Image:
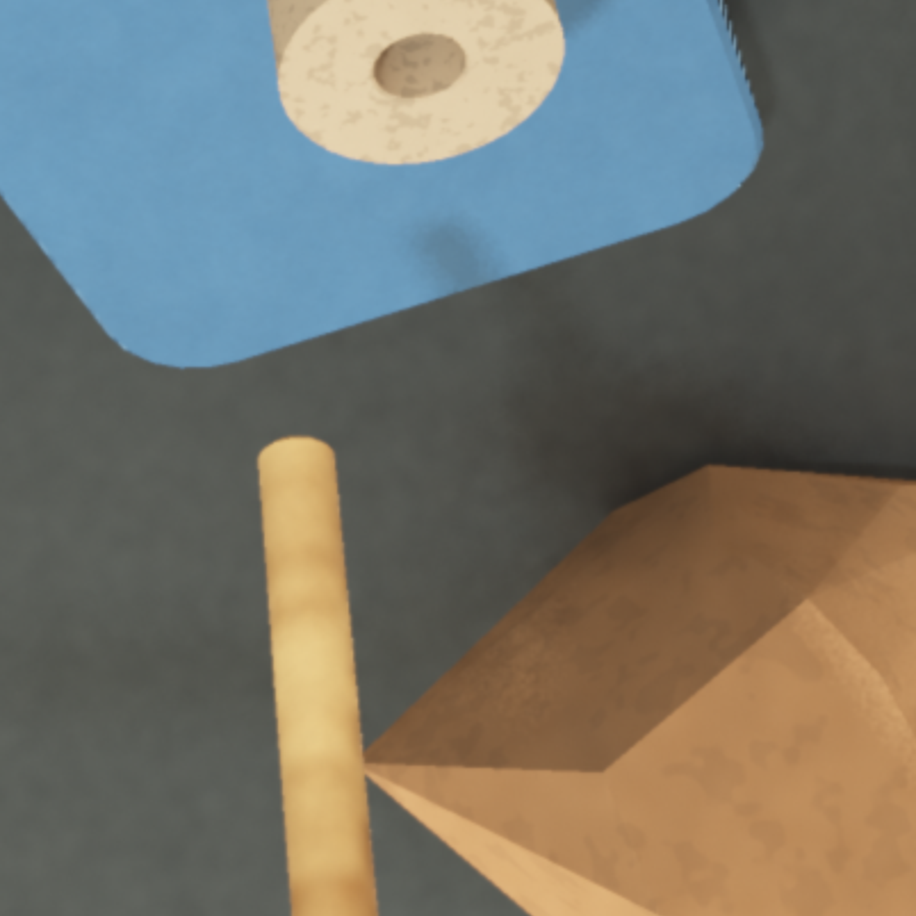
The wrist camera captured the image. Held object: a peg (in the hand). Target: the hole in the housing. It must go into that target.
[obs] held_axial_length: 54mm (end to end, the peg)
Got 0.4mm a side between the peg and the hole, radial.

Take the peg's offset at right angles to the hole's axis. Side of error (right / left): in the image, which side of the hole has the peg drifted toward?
Left
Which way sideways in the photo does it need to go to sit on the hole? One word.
right
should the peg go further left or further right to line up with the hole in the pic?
further right
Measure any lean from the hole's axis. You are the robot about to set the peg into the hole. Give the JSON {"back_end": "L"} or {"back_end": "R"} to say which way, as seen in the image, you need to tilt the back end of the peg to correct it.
{"back_end": "R"}
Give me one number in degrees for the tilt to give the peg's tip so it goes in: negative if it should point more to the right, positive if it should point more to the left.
+2°
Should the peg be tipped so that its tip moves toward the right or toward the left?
Its tip should move toward the left.
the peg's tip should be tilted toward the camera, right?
no
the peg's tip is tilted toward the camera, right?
yes
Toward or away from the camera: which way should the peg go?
Toward the camera
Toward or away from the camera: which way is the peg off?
Away from the camera
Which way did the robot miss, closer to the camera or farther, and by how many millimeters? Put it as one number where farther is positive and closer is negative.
+13.6 mm
